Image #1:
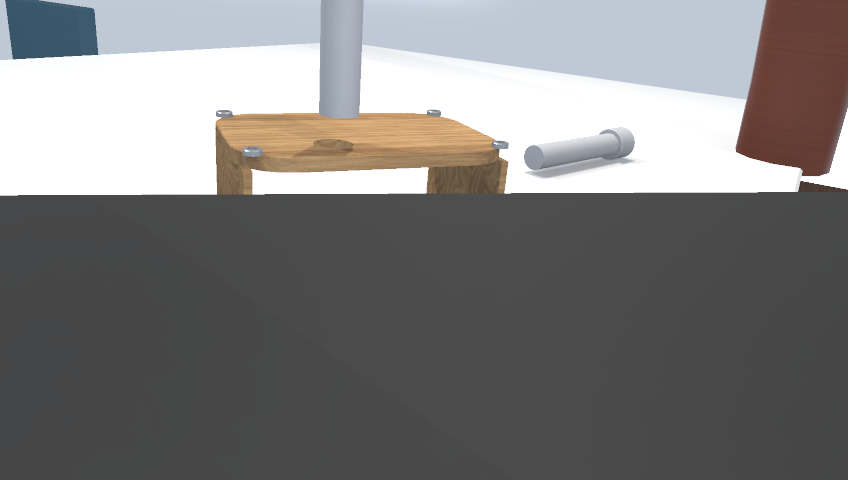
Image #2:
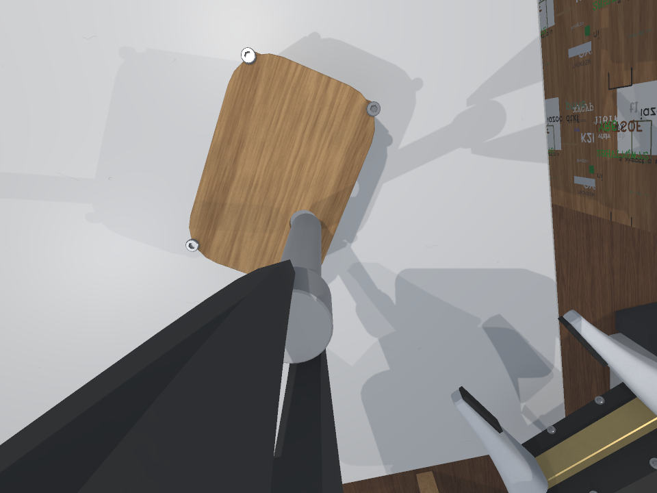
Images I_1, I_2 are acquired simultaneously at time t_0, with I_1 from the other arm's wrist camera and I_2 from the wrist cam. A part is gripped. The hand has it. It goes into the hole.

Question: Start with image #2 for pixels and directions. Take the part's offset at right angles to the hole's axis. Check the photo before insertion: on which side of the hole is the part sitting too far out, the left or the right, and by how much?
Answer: The right, 2 mm
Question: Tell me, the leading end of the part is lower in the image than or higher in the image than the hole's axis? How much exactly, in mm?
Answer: 1 mm higher
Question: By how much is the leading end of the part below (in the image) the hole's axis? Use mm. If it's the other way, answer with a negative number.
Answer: -1
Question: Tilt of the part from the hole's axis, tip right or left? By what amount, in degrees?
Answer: 0 degrees
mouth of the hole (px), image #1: [333, 143]
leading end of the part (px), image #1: [339, 114]
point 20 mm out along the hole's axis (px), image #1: [335, 88]
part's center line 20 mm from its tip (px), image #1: [340, 56]
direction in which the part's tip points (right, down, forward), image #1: [-0.07, 0.93, 0.36]
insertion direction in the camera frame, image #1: [-0.08, 0.94, 0.34]
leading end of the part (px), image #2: [306, 227]
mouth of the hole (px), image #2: [303, 223]
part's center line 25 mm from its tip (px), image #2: [304, 243]
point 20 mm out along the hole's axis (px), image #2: [301, 233]
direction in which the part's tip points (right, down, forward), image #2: [-0.02, -0.31, 0.95]
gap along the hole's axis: 11 mm
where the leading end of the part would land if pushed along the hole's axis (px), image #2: [307, 222]
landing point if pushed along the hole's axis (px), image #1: [338, 144]
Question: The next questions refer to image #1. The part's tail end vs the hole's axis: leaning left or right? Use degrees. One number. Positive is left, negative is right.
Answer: +1
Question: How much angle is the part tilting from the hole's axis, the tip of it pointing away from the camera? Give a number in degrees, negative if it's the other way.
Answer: +1
